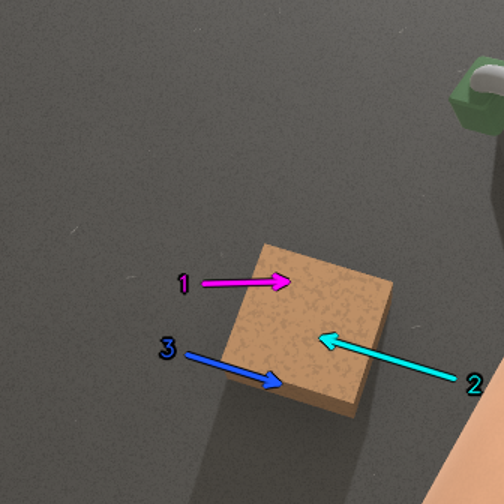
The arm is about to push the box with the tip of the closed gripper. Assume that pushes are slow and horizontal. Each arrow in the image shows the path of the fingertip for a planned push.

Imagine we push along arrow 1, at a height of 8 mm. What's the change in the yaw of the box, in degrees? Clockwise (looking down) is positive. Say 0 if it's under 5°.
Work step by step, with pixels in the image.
The push goes from [204, 283] to [286, 281].
In the image, it goes mostly right.
The center of mass is at [309, 331]. Projected to the push's height, it's at [309, 336].
The push's line passes above the center of mass.
Pushing right, above the center of mass, turns it clockwise.
Answer: 18
